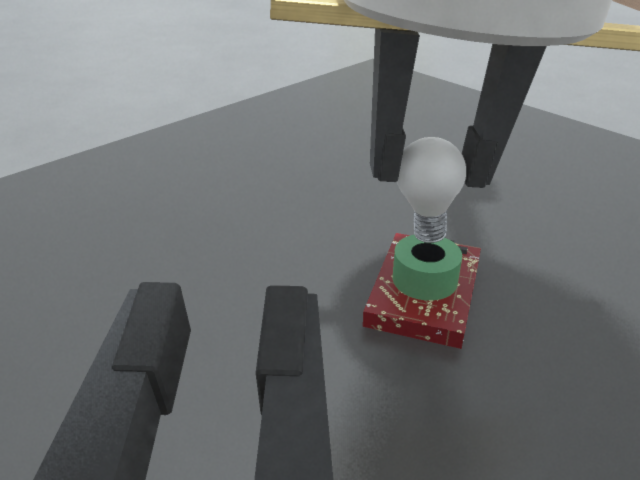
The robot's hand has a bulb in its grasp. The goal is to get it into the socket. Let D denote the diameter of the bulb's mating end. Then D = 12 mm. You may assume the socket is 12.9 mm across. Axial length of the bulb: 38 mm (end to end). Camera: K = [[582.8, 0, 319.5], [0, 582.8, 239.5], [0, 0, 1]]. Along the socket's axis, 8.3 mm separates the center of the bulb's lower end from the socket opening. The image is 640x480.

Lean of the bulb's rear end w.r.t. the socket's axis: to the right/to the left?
left
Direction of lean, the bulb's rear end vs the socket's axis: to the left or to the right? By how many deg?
5° left
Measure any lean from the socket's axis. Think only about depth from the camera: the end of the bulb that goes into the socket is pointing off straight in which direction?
Away from the camera
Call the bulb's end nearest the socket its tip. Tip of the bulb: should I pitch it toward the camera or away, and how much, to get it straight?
Toward, 3°
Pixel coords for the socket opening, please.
x=428, y=252
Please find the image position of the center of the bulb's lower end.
x=430, y=234
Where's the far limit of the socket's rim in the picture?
x=429, y=242
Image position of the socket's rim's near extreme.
x=427, y=262
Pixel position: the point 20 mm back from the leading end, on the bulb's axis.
x=430, y=188
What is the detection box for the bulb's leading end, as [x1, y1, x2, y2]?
[414, 225, 446, 243]
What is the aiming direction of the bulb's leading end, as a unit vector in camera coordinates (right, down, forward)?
[0.11, 0.80, 0.59]
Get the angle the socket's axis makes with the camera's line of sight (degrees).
55
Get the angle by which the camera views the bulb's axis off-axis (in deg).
54
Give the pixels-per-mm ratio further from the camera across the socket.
1.5
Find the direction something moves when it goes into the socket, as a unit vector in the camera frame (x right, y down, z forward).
[0.01, 0.82, 0.57]
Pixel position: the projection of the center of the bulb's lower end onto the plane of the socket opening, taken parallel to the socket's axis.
x=427, y=252
